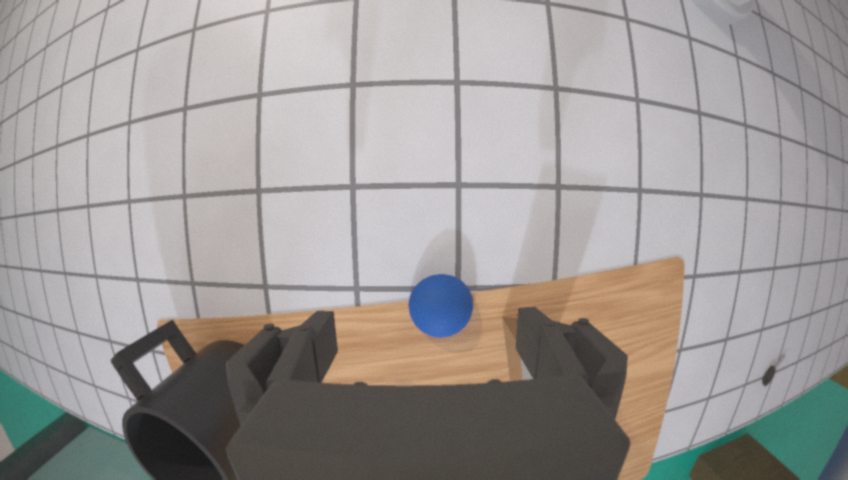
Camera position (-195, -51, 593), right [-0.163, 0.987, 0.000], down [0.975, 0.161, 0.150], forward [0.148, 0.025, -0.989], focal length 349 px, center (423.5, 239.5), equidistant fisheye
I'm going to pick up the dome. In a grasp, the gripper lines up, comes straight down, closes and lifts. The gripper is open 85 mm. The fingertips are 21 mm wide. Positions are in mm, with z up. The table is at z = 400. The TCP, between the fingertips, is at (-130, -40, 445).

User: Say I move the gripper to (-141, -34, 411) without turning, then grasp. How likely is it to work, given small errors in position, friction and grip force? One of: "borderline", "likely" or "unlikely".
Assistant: borderline

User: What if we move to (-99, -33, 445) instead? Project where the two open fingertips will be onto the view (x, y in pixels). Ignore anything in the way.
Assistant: (344, 388) and (513, 384)

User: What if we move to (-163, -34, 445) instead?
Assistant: (354, 266) and (543, 262)
